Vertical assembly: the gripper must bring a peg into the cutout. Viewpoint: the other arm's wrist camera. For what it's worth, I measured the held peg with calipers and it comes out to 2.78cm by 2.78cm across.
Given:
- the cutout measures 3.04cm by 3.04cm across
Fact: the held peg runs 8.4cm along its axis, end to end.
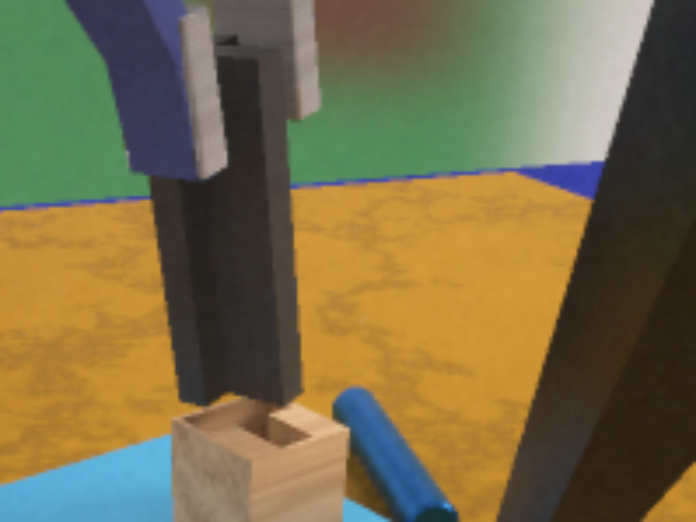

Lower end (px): (251, 389)
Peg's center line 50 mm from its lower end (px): (233, 202)
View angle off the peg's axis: 63°
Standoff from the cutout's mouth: 0.008 m
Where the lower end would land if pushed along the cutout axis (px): (250, 415)
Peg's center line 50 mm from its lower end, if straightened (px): (256, 195)

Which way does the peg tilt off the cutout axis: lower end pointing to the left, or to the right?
Right

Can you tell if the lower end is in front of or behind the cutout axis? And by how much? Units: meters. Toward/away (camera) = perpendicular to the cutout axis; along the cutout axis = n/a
Can't tell exactly from this view: probably between 0.004 m in front and 0.007 m behind. A closer look or another angle would help.

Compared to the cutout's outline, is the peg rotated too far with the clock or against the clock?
against
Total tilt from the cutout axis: 9°
